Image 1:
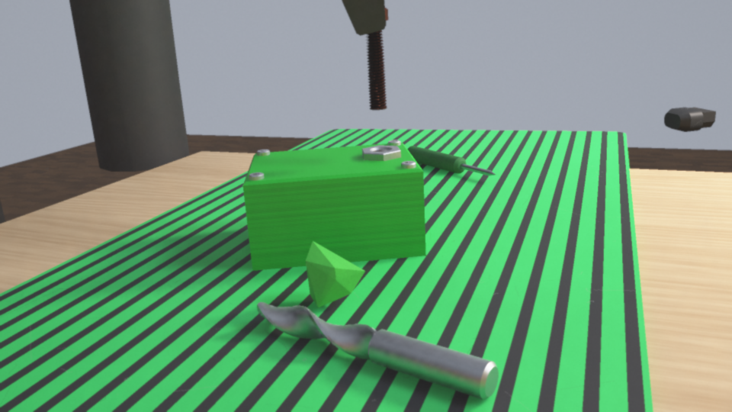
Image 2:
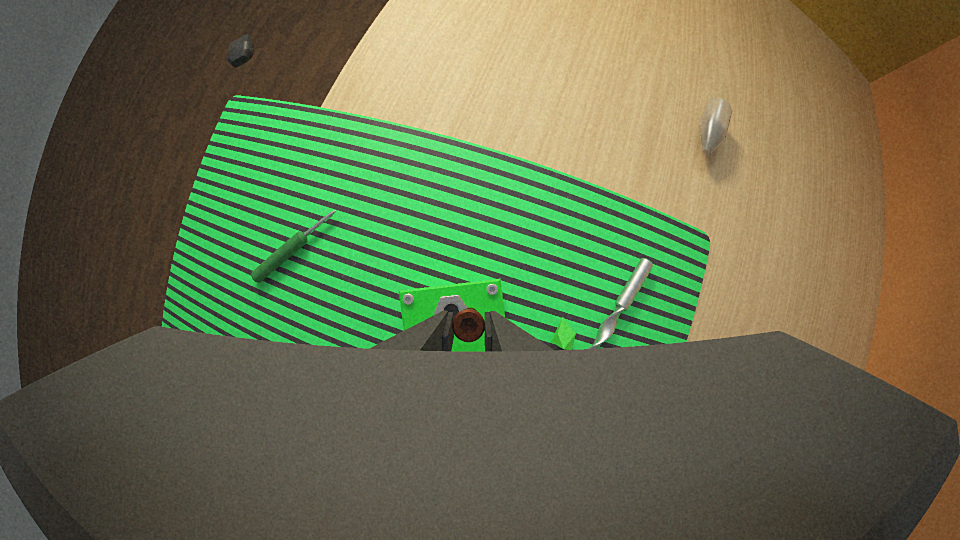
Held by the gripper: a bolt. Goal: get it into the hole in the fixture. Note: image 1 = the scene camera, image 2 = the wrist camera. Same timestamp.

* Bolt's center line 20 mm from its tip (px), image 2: (469, 319)
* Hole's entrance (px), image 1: (380, 149)
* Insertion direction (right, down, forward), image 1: [0.06, 0.95, 0.30]
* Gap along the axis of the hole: 21 mm
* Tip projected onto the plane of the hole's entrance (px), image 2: (471, 311)
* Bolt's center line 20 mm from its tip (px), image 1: (375, 62)
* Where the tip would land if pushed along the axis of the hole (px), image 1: (380, 154)
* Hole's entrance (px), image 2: (451, 311)
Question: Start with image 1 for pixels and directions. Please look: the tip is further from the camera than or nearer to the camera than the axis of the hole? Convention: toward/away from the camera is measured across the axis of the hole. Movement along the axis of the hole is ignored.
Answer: Nearer
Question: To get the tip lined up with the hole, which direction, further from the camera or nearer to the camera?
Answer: Further
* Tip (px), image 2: (470, 315)
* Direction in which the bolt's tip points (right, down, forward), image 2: [-0.01, 0.04, 1.00]
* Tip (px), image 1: (378, 108)
